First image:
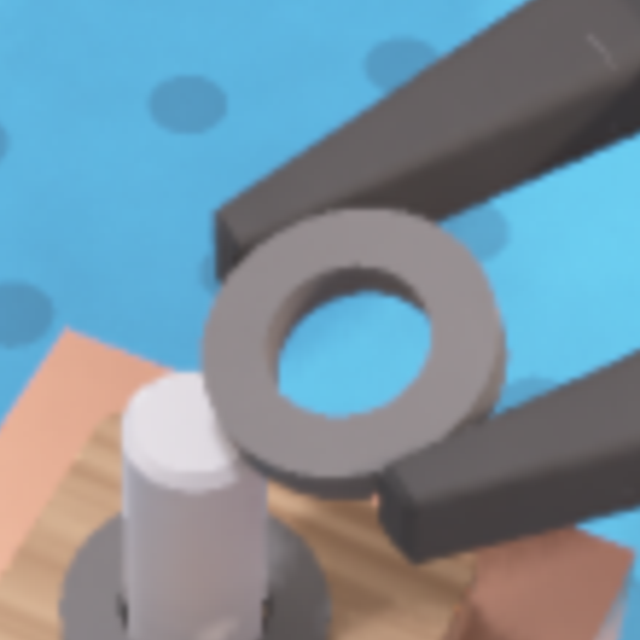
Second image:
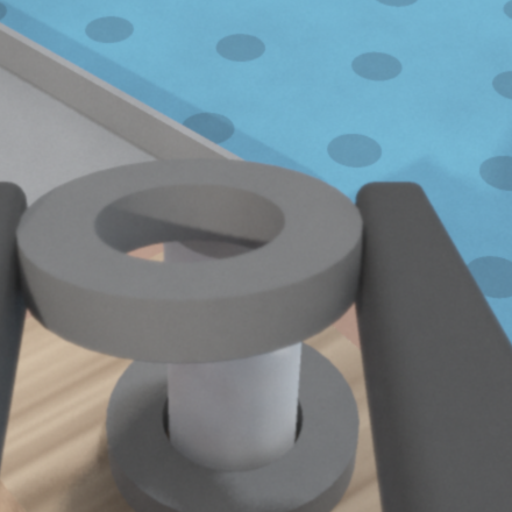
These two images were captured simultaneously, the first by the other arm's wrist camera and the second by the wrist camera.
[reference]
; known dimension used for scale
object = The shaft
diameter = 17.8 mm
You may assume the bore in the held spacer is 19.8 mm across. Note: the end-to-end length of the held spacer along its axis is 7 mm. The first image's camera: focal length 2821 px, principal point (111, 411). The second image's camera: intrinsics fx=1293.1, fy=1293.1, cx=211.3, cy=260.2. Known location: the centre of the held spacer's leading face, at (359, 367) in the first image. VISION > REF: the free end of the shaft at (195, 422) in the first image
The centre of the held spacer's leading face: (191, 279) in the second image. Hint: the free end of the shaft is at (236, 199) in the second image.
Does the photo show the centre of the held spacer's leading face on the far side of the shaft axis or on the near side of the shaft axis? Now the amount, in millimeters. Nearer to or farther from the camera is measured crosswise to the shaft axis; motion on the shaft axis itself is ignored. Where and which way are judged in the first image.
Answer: 5.2 mm to the far side
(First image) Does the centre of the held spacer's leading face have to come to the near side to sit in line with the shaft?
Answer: Yes
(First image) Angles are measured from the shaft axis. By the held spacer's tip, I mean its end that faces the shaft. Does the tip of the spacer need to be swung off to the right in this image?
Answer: No.
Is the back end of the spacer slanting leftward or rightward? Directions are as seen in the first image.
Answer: It slants leftward.
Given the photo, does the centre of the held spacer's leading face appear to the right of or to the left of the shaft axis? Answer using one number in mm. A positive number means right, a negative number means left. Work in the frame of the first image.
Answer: 19.2
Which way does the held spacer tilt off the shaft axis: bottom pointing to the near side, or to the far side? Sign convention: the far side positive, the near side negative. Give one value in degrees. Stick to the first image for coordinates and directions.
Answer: 10
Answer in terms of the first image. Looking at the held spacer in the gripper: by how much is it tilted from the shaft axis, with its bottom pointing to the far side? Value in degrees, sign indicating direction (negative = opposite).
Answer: 10
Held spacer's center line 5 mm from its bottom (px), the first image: (350, 347)
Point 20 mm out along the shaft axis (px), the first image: (195, 317)
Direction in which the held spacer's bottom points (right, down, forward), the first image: [0.28, 0.45, 0.85]
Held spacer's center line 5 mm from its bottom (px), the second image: (190, 236)
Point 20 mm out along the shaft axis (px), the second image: (238, 59)
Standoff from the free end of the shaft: 5.3 mm
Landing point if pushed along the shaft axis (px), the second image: (191, 315)
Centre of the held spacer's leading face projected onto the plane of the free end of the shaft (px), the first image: (357, 394)
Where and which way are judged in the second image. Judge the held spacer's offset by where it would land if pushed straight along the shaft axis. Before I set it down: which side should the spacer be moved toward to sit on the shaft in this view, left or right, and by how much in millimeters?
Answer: Right, 5.0 millimeters
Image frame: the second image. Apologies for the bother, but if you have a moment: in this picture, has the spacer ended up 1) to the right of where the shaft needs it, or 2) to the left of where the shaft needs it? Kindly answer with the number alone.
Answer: 2
